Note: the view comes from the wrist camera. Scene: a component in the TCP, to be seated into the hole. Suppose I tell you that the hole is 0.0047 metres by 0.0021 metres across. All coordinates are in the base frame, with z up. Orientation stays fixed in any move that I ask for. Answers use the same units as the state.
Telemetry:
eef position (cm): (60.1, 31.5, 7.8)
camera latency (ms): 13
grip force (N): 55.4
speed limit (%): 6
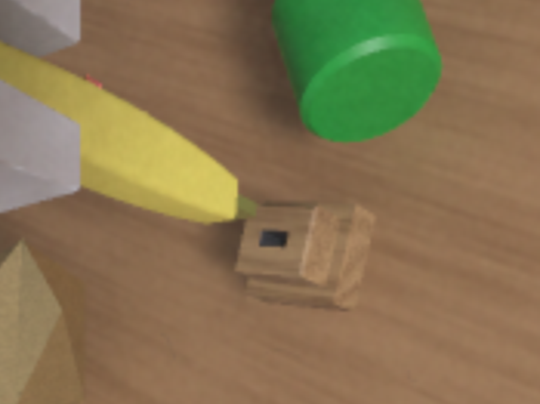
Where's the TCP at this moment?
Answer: (60.1, 31.5, 7.8)
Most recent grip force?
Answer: 55.4 N
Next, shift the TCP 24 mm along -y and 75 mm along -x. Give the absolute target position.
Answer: (52.6, 29.1, 7.8)
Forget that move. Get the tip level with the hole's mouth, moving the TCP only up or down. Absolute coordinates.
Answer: (60.1, 31.5, 6.7)
